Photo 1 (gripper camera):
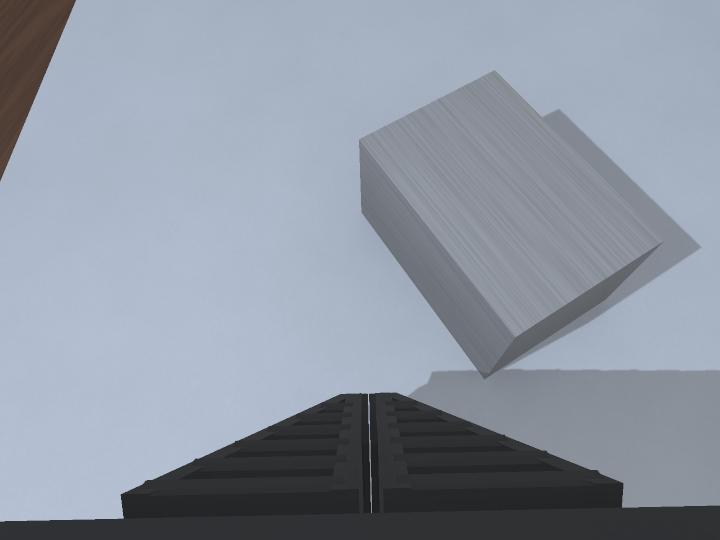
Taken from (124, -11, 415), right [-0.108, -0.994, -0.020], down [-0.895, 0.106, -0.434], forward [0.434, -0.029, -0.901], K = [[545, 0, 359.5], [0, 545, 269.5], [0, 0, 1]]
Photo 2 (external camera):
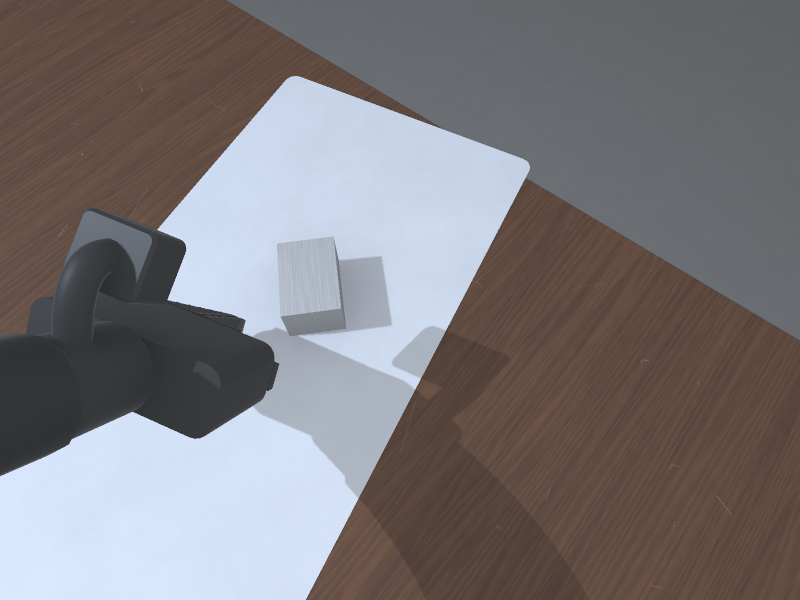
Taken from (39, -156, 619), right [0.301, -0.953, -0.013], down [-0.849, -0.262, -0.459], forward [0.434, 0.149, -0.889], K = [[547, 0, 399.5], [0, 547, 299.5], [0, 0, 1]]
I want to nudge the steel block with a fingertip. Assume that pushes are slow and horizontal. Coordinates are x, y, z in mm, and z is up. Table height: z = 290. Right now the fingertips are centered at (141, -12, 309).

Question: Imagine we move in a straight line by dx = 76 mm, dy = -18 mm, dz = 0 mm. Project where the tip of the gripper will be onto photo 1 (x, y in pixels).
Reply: (407, 110)

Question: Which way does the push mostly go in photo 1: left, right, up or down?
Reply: up

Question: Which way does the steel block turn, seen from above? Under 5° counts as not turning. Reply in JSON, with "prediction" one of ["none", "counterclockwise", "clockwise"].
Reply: {"prediction": "clockwise"}
